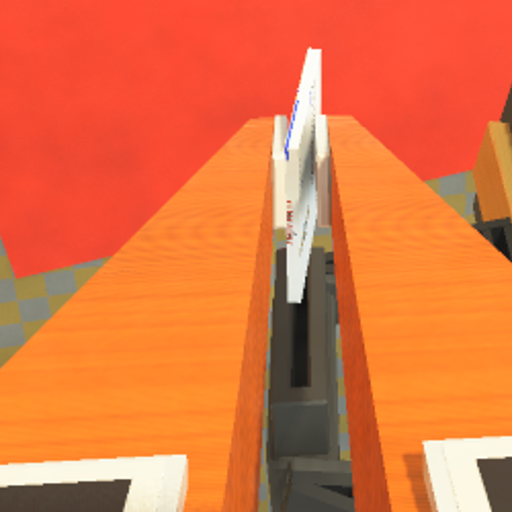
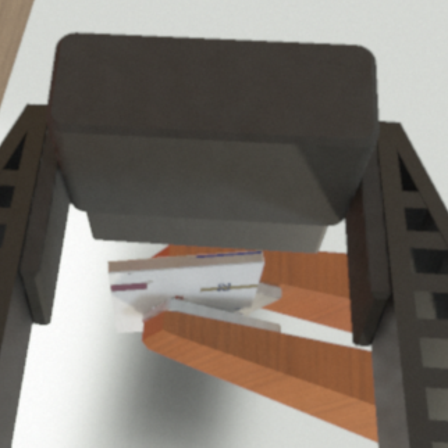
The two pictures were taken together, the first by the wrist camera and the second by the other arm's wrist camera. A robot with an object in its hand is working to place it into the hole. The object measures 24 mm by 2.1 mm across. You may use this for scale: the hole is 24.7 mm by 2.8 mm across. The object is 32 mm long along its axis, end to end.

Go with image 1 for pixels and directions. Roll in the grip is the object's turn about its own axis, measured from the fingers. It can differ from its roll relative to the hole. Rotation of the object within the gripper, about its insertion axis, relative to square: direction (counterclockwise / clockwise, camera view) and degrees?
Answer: clockwise, 9.3°
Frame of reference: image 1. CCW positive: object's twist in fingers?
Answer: -9.3°
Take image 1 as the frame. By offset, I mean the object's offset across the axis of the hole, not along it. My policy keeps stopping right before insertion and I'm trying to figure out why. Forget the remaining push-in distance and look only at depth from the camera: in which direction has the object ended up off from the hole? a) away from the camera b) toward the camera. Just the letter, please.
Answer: a
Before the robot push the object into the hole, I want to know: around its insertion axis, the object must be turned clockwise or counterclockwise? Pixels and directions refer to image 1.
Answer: Counterclockwise
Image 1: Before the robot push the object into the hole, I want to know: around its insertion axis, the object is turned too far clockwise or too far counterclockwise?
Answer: Too far clockwise
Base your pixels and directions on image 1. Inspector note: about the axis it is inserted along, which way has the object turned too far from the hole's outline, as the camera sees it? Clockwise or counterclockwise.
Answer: clockwise
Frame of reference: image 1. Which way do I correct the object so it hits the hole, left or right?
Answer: left
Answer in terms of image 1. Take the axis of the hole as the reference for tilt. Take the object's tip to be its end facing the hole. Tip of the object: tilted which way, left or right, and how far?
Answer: 1.7° to the left
